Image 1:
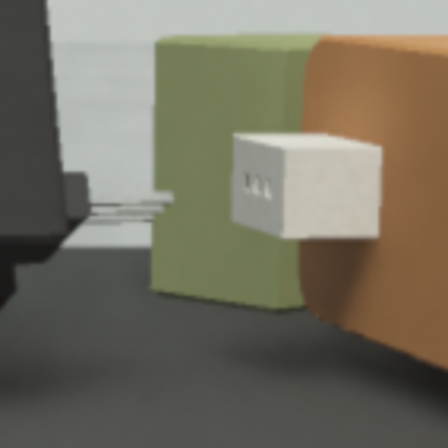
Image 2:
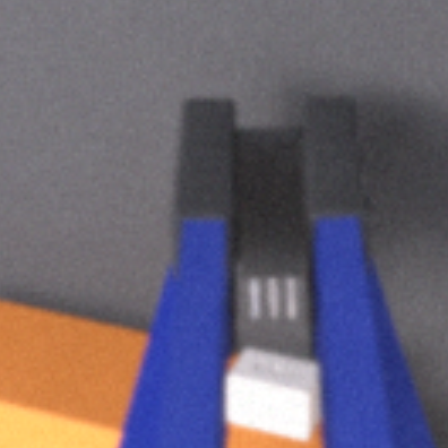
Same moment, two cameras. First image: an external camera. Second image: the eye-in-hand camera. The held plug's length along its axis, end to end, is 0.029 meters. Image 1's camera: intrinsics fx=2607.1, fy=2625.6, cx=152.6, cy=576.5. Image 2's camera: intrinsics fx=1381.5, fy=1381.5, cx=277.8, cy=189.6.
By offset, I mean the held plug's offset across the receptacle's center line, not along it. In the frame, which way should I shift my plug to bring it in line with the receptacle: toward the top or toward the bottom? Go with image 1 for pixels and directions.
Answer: top
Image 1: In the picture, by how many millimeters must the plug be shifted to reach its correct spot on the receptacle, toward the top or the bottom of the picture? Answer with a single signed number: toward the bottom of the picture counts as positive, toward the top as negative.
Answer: -1.6 mm
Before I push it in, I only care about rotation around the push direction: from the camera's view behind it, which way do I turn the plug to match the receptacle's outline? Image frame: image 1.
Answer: Clockwise
